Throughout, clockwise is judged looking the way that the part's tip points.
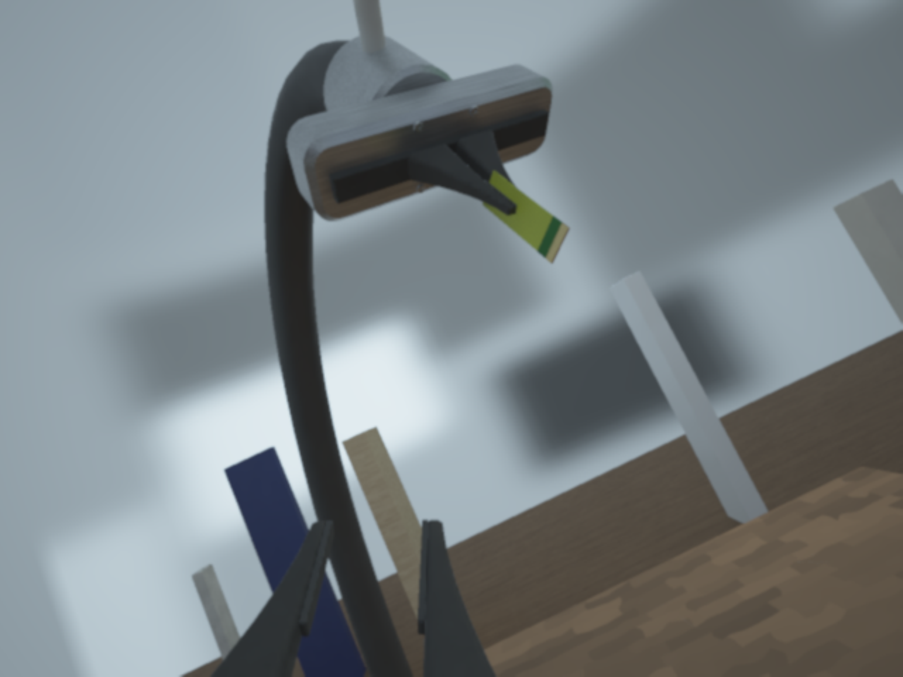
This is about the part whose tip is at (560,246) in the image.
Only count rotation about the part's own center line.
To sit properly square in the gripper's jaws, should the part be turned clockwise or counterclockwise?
clockwise
